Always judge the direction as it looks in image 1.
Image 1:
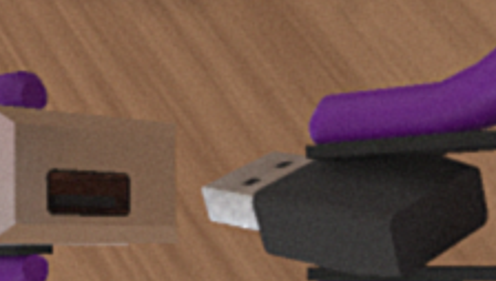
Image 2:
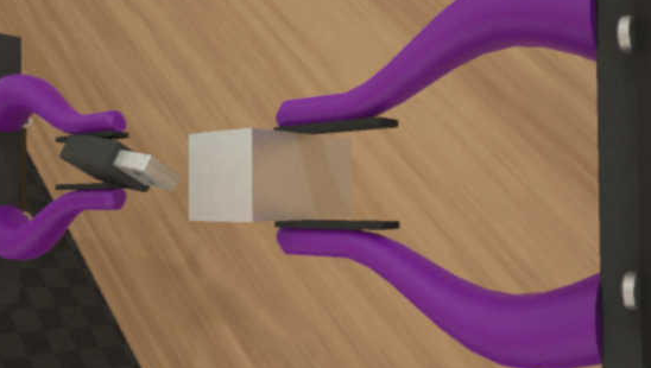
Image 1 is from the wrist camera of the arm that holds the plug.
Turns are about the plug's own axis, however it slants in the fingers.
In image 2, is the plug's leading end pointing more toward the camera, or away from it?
toward

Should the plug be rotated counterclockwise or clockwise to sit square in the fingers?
clockwise
